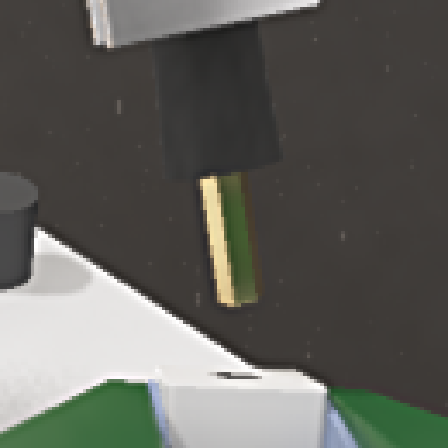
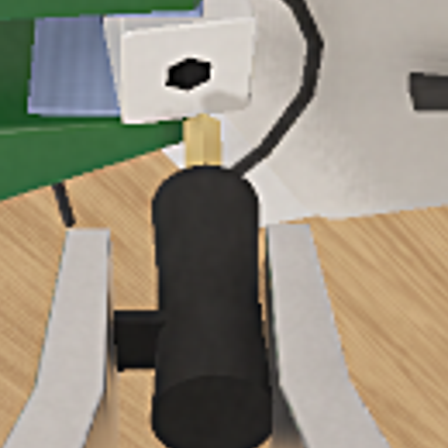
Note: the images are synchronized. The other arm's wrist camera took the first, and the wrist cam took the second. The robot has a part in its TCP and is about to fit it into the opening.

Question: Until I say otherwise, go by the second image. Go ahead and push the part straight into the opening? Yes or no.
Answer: No. Tilt the part's tail end 7° right and 15° away from the camera, pivoting on its tip. Then slide it straight in.
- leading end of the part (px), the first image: (242, 299)
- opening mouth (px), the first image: (236, 375)
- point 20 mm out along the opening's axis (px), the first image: (249, 192)
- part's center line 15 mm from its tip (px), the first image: (222, 162)
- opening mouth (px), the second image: (188, 74)
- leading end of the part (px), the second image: (201, 128)
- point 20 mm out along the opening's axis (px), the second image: (221, 206)
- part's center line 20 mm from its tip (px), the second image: (206, 243)
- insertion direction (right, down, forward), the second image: [-0.17, -0.77, 0.61]
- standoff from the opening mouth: 9 mm
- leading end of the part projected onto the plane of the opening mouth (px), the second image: (188, 74)
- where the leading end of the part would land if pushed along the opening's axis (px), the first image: (236, 376)
